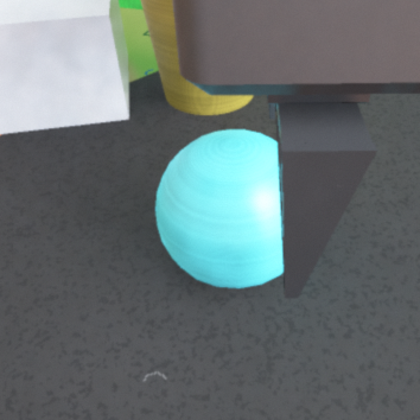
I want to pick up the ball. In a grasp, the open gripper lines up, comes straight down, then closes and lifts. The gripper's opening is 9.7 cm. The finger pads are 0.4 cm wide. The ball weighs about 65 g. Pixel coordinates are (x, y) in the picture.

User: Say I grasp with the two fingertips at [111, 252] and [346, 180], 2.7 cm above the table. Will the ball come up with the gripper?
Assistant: Yes
